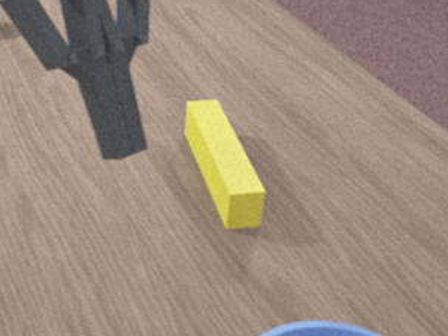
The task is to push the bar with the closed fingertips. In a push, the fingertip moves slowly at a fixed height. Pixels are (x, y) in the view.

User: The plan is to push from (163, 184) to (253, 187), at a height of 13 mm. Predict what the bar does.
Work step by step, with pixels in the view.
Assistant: In the view, it goes mostly right.
The center of mass is at (221, 159).
The push's line passes below the center of mass.
Pushing right, below the center of mass, turns it counterclockwise.
Answer: It slides, and turns counterclockwise by about 30° (seen from above).
